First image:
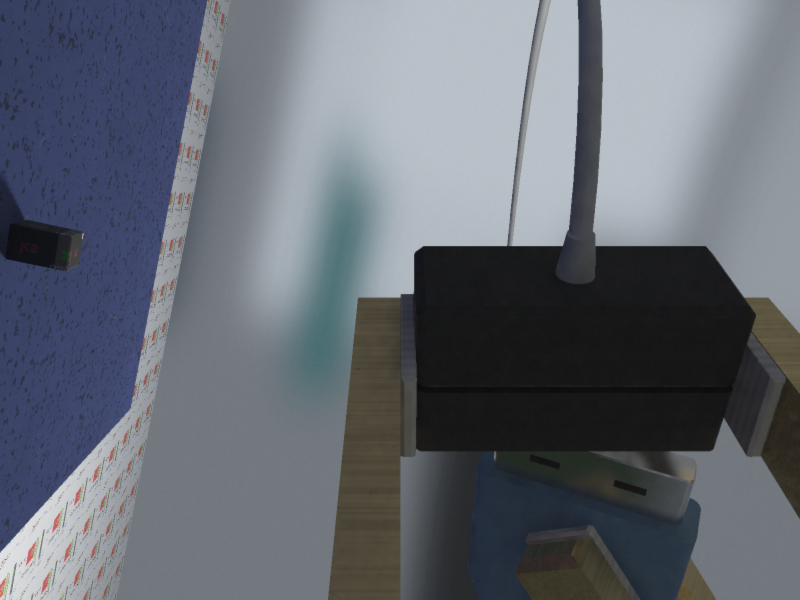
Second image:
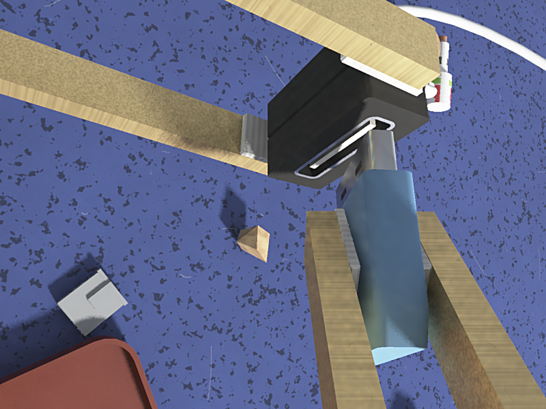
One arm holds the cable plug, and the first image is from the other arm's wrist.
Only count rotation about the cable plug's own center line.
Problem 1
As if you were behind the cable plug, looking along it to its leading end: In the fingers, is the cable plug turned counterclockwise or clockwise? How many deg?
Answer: clockwise, 4.4°
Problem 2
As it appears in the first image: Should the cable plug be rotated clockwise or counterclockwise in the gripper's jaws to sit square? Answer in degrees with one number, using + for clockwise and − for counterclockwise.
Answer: 4.4
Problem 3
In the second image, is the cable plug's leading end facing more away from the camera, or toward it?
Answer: away
